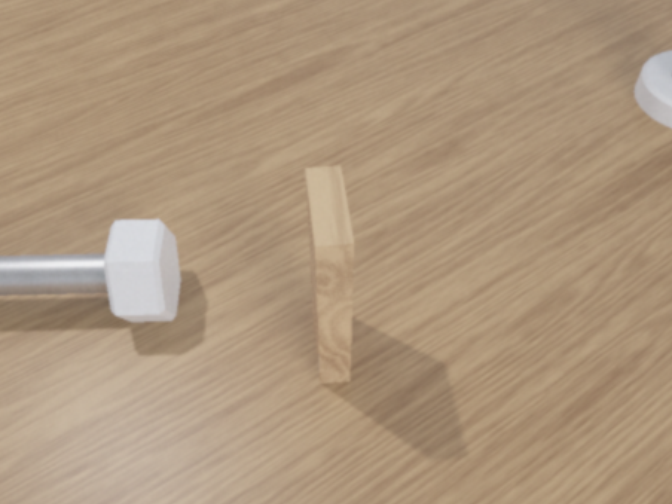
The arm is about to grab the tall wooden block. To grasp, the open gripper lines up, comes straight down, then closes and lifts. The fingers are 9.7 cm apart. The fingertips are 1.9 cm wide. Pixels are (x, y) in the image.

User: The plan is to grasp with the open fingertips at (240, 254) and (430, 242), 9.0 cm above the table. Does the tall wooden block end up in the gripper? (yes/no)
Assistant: yes
